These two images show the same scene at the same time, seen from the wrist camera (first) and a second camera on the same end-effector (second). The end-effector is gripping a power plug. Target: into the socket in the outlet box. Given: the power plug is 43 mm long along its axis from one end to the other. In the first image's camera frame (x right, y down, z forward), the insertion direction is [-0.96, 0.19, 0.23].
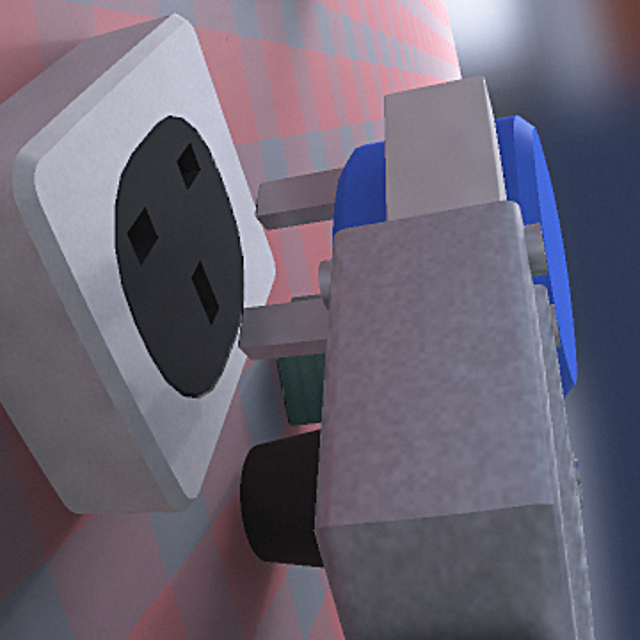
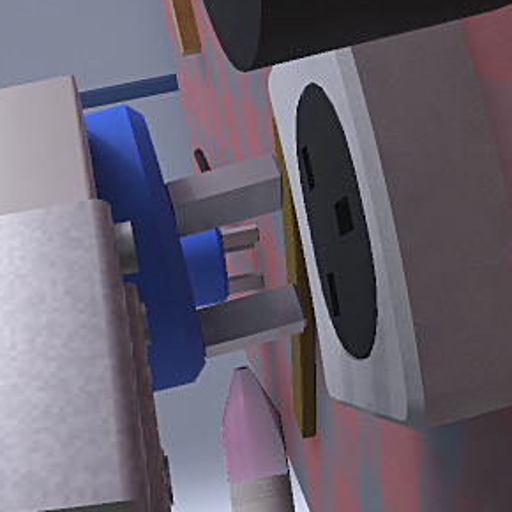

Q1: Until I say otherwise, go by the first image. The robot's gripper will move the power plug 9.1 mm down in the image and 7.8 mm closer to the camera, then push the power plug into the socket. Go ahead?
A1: Not yet. That move goes the wrong way. Tilt the power plug's back end 4.5° farther from the camera, pivoting on its tip. Twist it 26.0° clockwise, as seen from its back end. Shift the power plug 9.1 mm up in the image and 7.8 mm closer to the camera. Then slide it straight in.
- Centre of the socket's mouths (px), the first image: (189, 252)
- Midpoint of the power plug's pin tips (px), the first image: (278, 298)
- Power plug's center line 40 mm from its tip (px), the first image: (535, 260)
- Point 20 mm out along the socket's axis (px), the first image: (314, 231)
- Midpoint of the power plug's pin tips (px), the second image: (280, 211)
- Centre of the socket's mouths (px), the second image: (333, 223)
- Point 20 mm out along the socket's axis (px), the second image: (213, 247)
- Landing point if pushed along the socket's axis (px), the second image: (346, 197)
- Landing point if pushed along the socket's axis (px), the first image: (218, 307)
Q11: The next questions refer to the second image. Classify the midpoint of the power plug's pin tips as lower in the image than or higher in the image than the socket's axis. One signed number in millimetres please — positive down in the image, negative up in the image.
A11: -3.4
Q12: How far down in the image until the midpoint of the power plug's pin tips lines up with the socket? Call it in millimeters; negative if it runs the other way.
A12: 3.4
